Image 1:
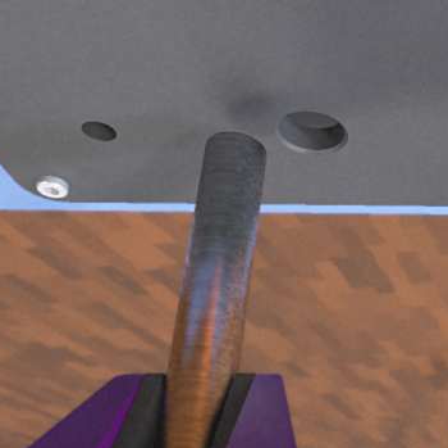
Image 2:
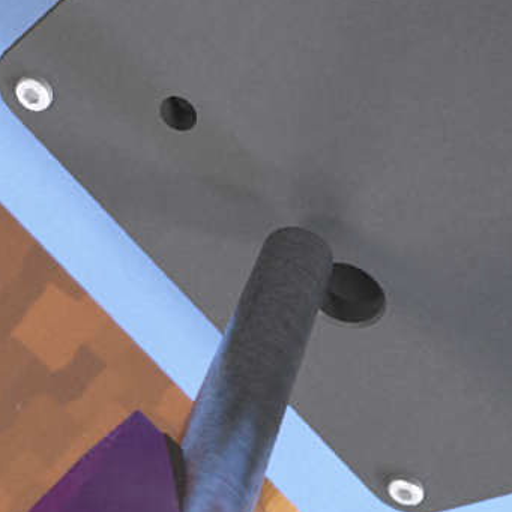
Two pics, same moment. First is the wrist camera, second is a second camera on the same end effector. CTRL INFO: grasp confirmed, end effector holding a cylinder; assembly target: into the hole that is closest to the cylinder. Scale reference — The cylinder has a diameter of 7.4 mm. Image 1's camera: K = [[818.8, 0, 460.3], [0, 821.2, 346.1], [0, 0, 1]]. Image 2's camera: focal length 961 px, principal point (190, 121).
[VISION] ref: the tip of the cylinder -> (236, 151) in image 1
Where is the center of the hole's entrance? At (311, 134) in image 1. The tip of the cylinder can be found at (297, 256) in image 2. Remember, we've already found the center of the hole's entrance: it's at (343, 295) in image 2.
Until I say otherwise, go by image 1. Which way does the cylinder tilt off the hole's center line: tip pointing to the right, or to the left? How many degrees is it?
Right, 1°
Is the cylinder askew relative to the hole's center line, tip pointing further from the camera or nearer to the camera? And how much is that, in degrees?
Further, 4°
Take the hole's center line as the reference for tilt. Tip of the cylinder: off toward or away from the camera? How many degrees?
Away, 4°
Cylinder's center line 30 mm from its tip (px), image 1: (203, 375)
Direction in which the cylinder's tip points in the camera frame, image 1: [0.00, -0.90, 0.43]
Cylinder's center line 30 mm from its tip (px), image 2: (209, 487)
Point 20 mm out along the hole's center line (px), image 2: (290, 436)
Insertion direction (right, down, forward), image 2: [0.37, -0.51, 0.78]
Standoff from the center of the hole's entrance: 4.4 mm
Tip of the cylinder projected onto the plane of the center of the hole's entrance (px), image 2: (309, 231)
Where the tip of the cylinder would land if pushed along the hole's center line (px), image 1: (240, 121)
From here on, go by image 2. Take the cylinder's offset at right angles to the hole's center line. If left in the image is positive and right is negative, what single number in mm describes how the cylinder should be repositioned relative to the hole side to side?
-5.9 mm
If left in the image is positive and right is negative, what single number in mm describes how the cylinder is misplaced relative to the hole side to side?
+5.9 mm
